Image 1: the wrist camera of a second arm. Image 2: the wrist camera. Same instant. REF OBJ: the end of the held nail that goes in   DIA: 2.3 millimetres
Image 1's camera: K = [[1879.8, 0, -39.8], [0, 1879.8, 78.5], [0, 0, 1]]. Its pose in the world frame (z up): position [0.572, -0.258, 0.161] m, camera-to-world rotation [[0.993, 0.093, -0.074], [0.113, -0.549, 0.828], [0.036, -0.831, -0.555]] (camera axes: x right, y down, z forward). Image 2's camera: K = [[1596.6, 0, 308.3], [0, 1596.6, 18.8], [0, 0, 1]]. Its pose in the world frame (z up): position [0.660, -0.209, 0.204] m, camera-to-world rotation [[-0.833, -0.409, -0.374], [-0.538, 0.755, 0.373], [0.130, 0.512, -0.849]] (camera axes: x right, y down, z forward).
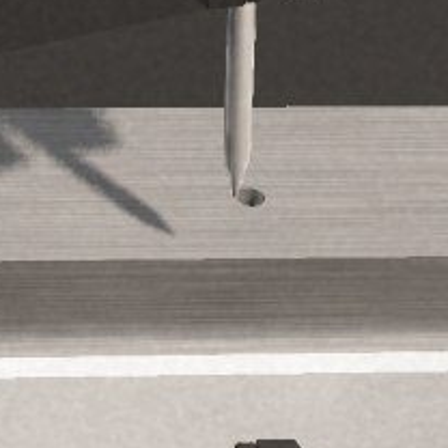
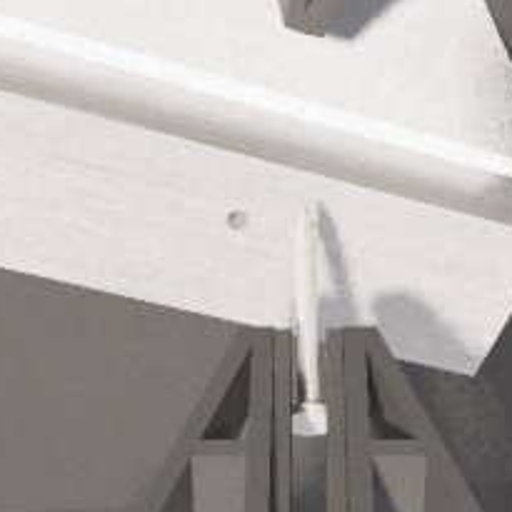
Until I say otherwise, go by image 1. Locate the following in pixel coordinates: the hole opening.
[250, 197]

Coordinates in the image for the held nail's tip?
[235, 196]

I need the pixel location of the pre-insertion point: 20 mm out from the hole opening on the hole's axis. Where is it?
[278, 13]

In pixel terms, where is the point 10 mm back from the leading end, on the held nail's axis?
[239, 84]

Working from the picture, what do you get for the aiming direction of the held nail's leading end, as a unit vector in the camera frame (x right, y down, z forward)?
[0.00, 0.97, 0.26]

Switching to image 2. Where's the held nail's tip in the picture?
[305, 206]

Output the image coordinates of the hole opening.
[238, 220]

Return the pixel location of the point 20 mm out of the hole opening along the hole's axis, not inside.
[255, 335]

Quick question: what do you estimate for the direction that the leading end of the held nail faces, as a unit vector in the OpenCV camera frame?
[-0.01, -0.75, 0.66]

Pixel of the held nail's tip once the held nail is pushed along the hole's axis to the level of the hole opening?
[298, 168]

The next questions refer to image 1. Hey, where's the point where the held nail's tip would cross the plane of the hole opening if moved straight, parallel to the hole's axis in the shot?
[225, 259]

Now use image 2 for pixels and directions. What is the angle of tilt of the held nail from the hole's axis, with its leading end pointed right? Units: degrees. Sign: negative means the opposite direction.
9

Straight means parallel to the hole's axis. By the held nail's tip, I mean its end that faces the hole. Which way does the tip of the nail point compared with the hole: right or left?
Right

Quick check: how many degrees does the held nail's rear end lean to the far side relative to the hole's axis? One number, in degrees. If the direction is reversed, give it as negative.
17

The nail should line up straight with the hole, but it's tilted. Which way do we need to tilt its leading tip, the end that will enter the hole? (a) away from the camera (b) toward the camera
a

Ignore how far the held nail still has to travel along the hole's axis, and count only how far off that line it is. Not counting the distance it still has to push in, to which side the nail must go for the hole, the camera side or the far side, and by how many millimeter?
To the far side, 6 mm.

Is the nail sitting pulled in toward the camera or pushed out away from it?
Pulled in toward the camera, 6 mm.

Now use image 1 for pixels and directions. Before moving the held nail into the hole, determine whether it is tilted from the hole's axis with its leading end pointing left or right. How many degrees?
right, 6°

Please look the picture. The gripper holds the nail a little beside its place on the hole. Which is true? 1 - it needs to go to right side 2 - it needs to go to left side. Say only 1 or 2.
1

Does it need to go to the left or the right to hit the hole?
right
